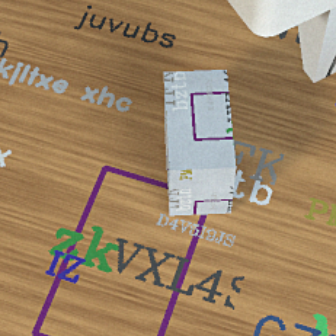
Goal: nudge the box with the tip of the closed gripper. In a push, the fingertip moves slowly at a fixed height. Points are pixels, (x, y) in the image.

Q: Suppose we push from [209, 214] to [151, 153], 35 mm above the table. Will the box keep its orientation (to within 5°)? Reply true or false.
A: false
